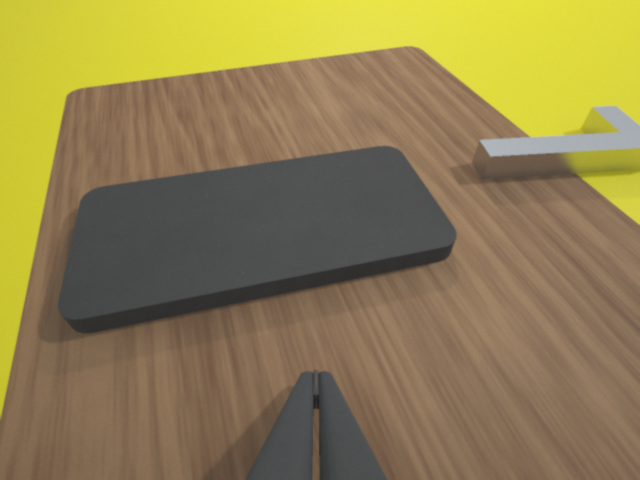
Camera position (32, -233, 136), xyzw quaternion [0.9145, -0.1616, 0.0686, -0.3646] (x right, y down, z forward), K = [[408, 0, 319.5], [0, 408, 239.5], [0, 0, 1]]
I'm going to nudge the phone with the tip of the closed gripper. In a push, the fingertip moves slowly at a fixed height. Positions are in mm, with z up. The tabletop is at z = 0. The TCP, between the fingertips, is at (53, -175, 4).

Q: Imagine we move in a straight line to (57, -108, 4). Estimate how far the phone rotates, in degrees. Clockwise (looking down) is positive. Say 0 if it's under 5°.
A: 0

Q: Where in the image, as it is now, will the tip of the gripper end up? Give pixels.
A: (272, 238)
